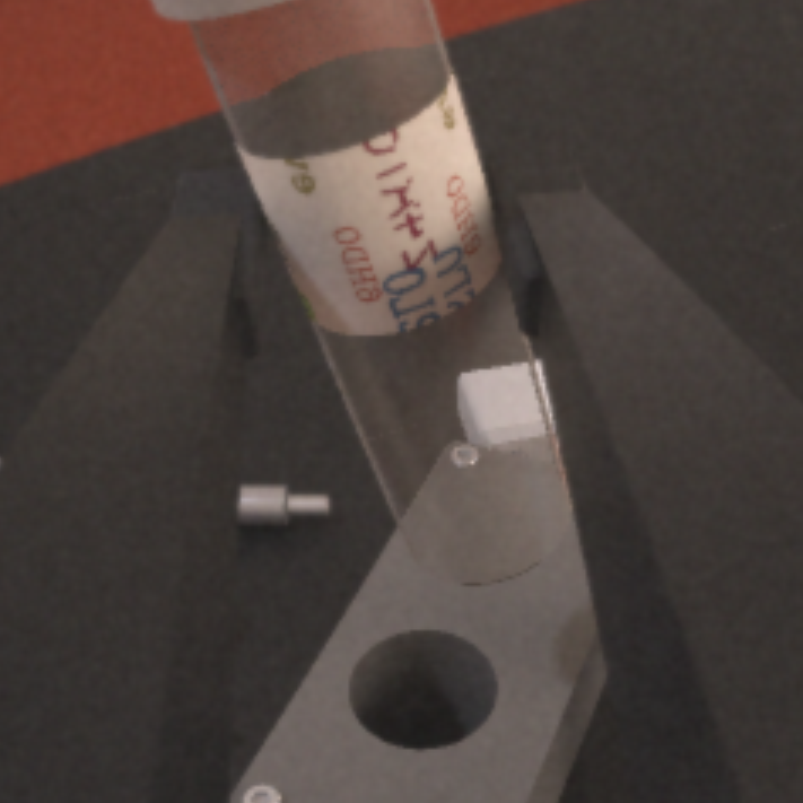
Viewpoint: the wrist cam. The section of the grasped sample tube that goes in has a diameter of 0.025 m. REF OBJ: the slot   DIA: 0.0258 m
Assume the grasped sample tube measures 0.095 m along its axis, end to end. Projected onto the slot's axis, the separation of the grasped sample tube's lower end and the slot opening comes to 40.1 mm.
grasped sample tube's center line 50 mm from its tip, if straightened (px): x=493, y=229
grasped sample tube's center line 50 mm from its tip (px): x=393, y=247
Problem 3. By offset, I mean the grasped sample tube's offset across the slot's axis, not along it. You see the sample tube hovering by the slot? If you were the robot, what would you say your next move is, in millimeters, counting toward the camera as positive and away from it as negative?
+1.7 mm
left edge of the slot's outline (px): x=348, y=687
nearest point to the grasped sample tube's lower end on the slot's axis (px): x=416, y=532
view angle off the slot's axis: 35 deg
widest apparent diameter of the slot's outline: 149 px
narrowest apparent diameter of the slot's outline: 119 px
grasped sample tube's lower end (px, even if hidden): x=489, y=522
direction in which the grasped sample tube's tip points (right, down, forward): [0.30, 0.80, 0.52]
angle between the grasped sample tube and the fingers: 90 deg
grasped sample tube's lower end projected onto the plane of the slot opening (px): x=484, y=679
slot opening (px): x=423, y=687
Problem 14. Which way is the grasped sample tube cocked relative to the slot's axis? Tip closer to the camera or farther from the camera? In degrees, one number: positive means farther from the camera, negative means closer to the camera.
+1
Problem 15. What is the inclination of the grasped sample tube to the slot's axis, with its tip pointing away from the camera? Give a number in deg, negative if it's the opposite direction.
+1
